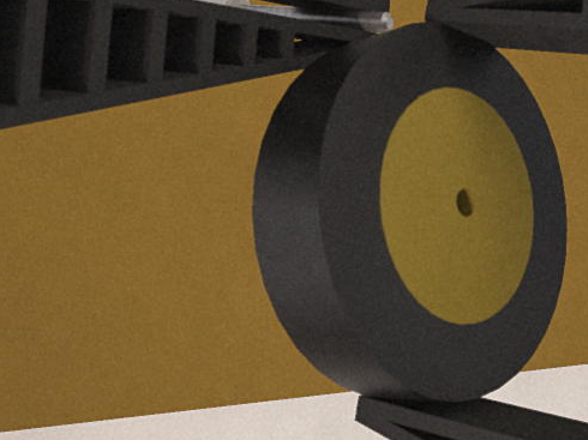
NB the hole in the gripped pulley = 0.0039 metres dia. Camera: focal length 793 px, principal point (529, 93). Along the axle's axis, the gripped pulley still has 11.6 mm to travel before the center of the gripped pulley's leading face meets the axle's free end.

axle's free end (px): (389, 22)
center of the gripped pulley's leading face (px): (398, 211)
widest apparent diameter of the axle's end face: 12 px
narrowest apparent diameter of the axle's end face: 7 px
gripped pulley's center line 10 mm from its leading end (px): (450, 204)
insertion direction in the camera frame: [-0.93, -0.09, 0.36]
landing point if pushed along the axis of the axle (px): (332, 201)
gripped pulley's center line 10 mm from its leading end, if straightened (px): (460, 221)
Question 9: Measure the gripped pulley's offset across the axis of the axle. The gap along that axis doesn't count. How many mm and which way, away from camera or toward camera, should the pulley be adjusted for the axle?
11 mm away from the camera.
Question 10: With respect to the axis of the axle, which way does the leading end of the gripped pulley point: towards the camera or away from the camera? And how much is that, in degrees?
15° away
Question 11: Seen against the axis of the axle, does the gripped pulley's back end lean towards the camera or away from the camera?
towards
